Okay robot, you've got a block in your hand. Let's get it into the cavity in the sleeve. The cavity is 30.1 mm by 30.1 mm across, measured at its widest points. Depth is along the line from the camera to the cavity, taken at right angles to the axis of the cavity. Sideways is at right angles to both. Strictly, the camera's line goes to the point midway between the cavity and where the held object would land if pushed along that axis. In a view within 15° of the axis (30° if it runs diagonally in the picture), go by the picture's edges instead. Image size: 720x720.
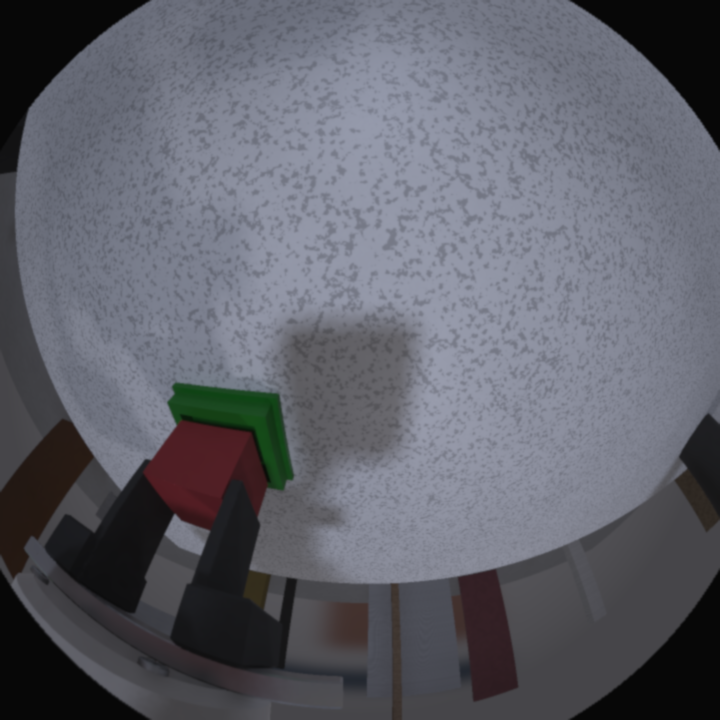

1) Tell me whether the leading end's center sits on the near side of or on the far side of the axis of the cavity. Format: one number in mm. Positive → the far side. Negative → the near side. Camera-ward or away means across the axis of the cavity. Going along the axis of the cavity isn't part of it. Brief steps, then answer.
Leading end at [224, 455], cavity at [225, 451]
Gap along the axis ≈ 1.3 mm
Pushed straight in, it lands at [226, 452]
Its miss has a component of 0.9 px to the far side
Scale that way ≈ 1.45 px/mm
Offset = 0.9 / 1.45 = 0.6 mm
Final answer: 0.6
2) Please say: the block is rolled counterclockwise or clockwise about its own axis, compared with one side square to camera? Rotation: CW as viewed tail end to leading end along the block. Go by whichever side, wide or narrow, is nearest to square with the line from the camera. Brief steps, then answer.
Across its leading end, its midline runs from [193, 448] to [260, 461]
Square to the camera, that would run from [191, 434] to [258, 474]
So it's rolled about 34° counterclockwise
Final answer: Counterclockwise
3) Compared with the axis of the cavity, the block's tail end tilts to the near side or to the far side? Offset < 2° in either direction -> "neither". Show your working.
If it were straight, the block would be seen about 58° from end-on
It's seen about 58° from end-on
Its tail end leans 58 - 58 = 0°
Final answer: neither
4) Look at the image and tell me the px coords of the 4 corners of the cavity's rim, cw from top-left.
[179, 413], [254, 426], [271, 482], [205, 469]
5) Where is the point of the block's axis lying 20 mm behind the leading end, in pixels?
[202, 499]
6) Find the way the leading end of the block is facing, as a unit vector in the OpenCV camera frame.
[0.03, -0.47, 0.88]
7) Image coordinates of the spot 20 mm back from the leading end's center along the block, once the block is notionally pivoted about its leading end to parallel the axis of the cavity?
[202, 499]
